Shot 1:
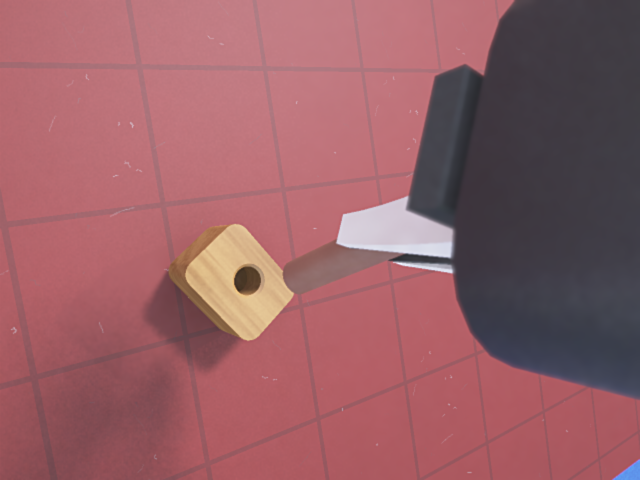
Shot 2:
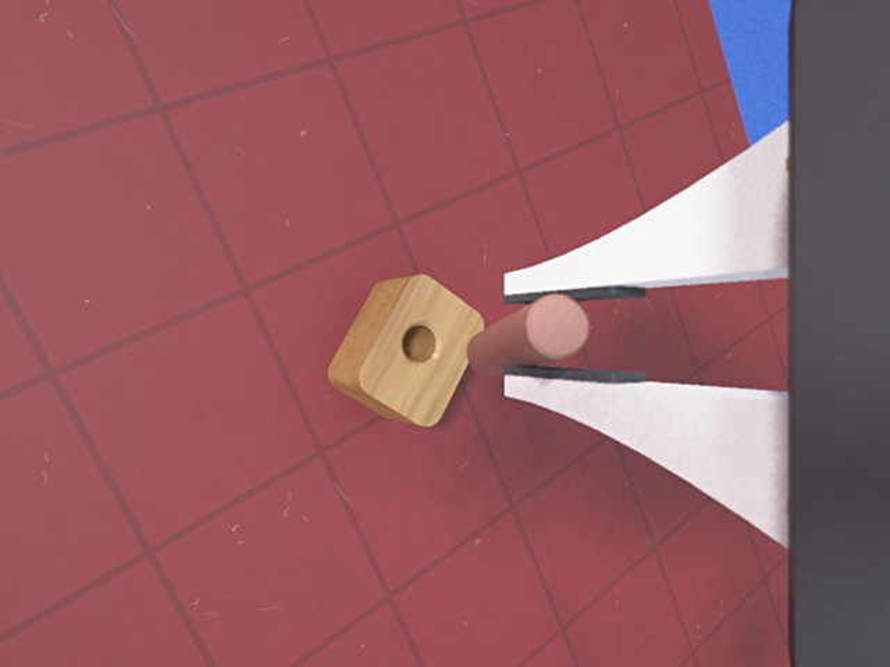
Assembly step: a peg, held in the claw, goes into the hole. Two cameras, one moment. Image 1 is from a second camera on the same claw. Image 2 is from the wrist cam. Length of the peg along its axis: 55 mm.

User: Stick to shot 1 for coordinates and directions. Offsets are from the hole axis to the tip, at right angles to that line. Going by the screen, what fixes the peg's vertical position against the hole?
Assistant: Bring it lower
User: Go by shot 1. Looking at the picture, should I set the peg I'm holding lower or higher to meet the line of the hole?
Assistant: lower
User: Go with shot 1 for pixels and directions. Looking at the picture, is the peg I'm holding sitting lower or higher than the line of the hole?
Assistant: higher
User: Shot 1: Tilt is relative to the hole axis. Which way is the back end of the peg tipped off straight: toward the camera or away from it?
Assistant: The back end is tipped away from the camera.
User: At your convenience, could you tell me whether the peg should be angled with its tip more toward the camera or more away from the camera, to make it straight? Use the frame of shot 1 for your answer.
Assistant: Away
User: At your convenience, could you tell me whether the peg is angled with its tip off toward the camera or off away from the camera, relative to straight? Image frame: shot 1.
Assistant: Toward
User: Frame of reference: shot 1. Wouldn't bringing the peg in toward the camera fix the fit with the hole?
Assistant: No
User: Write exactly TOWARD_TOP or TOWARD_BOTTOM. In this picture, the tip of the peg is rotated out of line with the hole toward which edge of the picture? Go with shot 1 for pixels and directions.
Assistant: TOWARD_BOTTOM
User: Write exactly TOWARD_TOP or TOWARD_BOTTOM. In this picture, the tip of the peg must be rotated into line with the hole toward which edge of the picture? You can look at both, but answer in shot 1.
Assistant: TOWARD_TOP
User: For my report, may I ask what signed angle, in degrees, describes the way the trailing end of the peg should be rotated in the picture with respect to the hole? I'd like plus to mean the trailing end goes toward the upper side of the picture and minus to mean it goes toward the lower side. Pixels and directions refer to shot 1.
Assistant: -20°
